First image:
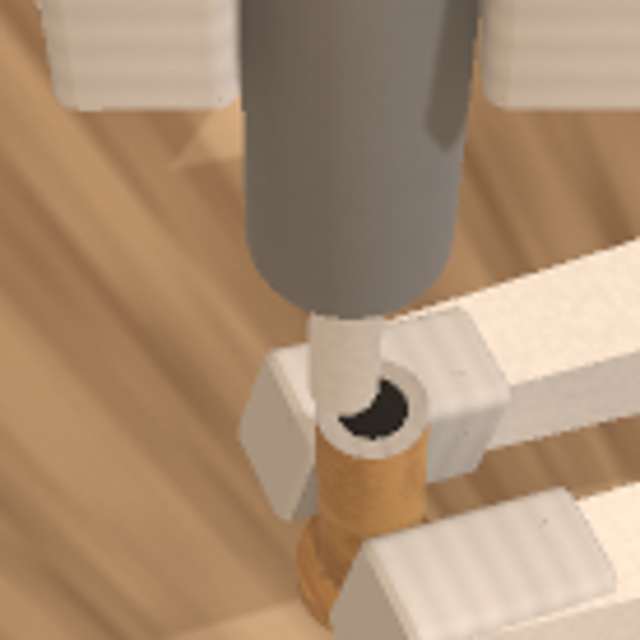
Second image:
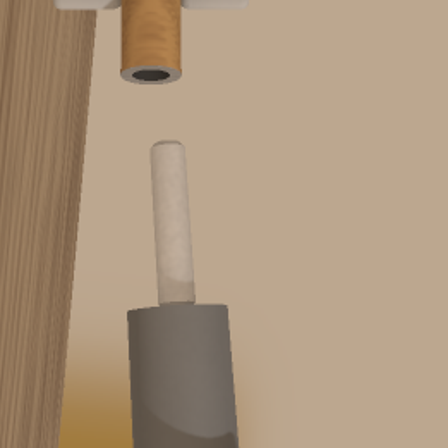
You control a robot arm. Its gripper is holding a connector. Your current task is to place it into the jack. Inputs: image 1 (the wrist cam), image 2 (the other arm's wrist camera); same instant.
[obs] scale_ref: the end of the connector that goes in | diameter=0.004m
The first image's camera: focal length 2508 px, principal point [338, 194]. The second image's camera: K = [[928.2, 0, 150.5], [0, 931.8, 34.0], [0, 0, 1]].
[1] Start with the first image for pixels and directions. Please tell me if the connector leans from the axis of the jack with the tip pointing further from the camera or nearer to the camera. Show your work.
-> If it were straight, the connector would be seen about 30° from end-on
It's seen about 27° from end-on
Its rear end leans 30 - 27 = 3° nearer to the camera, so its tip points further from the camera
Final answer: Further
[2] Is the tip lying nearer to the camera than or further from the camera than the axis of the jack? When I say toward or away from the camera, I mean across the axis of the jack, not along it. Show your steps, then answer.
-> The first image: tip at [343, 389], jack at [372, 408]
The second image: tip at [167, 143], jack at [151, 75]
Let g be the gap along the axis, d the offset away from the first image's camera, and s the offset to the right in the first image
s ≈ -1.7 mm
In the first image it looks 1.1 mm out along the axis: 0.5 g + 0.87 d + 0.01 s = 1.1
In the second image it looks 7.7 mm out along the axis: 0.95 g - 0.13 d - 0.28 s = 7.7
Solving: g = 7.2 mm, d = -2.9 mm
Final answer: Nearer
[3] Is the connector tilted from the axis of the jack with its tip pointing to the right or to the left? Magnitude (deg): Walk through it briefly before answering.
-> Tip at [343, 389]
30 mm back along its center line: [355, 97]
If it were straight, that would be at [342, 71]
The difference has a component of 13.6 px to the right
At about 21.1 px/mm, that's 13.6 / 21.1 = 0.6 mm
Its rear end leans asin(0.6 / 30) = 1° that way, so its tip points to the left
Final answer: 1 degree left
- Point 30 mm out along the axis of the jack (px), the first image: [377, 113]
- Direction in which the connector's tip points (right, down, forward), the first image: [-0.02, 0.52, 0.85]
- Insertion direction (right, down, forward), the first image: [0.00, 0.57, 0.82]
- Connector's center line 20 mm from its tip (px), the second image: [178, 328]
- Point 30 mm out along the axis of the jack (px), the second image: [151, 356]
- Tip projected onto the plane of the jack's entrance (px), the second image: [166, 82]
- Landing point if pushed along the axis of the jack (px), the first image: [343, 449]
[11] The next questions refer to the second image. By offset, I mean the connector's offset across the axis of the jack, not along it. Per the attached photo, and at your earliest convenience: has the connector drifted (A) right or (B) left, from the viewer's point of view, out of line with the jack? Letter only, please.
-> A
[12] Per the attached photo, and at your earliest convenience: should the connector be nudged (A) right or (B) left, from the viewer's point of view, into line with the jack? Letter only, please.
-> B
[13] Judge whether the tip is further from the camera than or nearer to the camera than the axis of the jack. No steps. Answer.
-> Further
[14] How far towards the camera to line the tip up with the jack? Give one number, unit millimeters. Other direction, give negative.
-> +2.8
